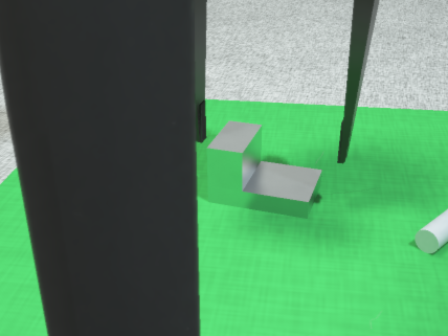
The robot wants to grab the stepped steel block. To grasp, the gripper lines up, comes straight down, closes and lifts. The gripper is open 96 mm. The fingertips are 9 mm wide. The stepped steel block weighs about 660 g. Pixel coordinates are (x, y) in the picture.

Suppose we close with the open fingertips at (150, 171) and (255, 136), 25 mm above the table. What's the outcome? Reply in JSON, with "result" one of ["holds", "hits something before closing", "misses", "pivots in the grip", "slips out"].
{"result": "slips out"}
